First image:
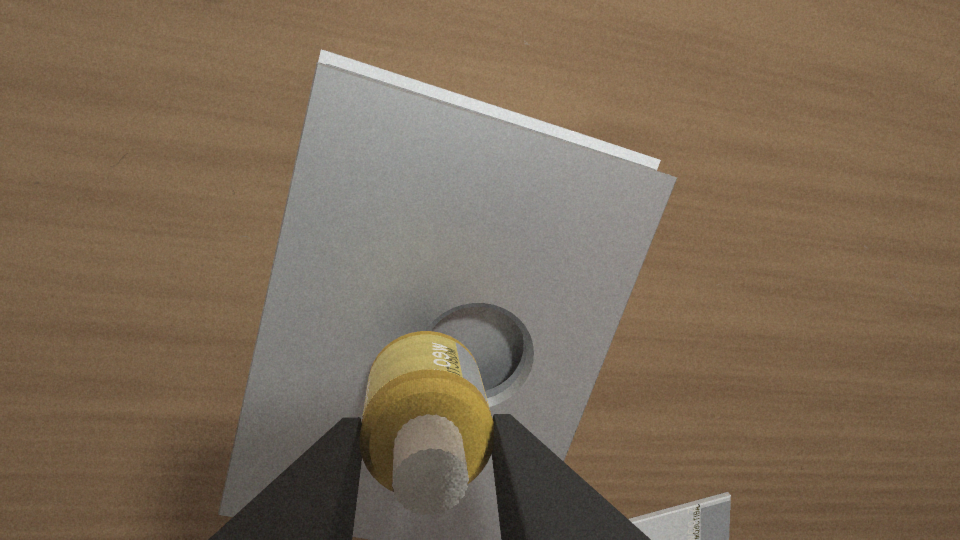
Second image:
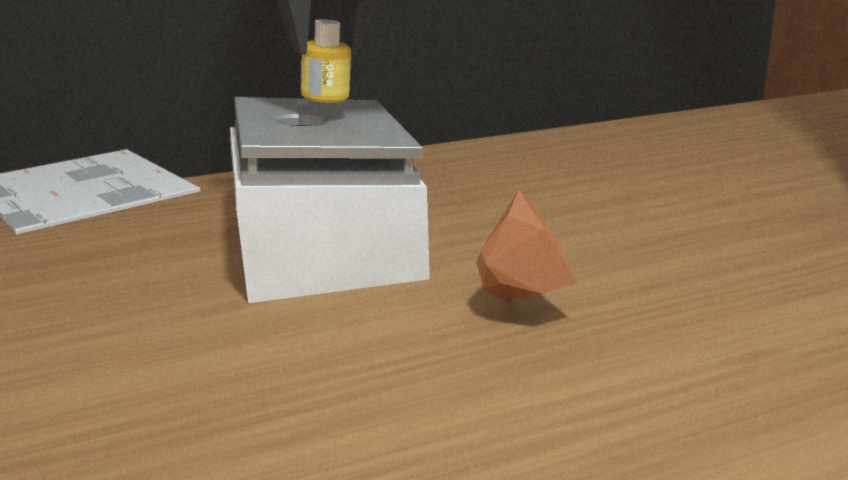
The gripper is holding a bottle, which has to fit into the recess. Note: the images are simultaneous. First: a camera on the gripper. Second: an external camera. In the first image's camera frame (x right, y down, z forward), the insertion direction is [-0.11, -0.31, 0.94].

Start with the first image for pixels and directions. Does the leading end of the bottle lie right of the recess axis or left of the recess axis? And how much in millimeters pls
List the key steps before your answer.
Leading end at (424, 379), recess at (476, 357)
Gap along the axis ≈ 12.2 mm
Pushed straight in, it lands at (424, 357)
Its miss has a component of 51.6 px left
Scale that way ≈ 3.81 px/mm
Offset = 51.6 / 3.81 = 13.5 mm
Final answer: Left, 13.5 mm
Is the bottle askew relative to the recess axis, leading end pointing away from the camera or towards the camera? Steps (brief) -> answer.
If it were straight, the bottle would be seen about 29° from end-on
It's seen about 25° from end-on
Its back end leans 29 - 25 = 4° towards the camera, so its leading end points away from the camera
Final answer: Away
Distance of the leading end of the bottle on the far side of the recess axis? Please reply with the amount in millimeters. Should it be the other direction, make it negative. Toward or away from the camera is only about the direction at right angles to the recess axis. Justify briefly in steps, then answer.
The first image: leading end at (424, 379), recess at (476, 357)
The second image: leading end at (324, 97), recess at (301, 119)
Let g be the gap along the axis, d the offset away from the first image's camera, and s the offset to the right in the first image
s ≈ -13.5 mm
In the first image it looks 2.6 mm out along the axis: 0.45 g + 0.89 d + 0.08 s = 2.6
In the second image it looks 12.9 mm out along the axis: 0.98 g + 0.19 d - 0.1 s = 12.9
Solving: g = 12.2 mm, d = -2.0 mm
Final answer: -2.0
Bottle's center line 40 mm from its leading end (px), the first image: (430, 477)
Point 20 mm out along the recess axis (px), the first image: (484, 396)
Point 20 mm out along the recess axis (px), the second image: (301, 83)
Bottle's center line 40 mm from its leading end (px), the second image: (327, 24)
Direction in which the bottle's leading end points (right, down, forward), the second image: [-0.08, 0.91, 0.40]
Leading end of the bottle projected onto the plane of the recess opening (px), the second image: (324, 119)
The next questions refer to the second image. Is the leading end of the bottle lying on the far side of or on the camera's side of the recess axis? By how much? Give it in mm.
Far side, 4.7 mm
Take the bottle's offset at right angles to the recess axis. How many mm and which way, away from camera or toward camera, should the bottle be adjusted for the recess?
4.7 mm toward the camera.
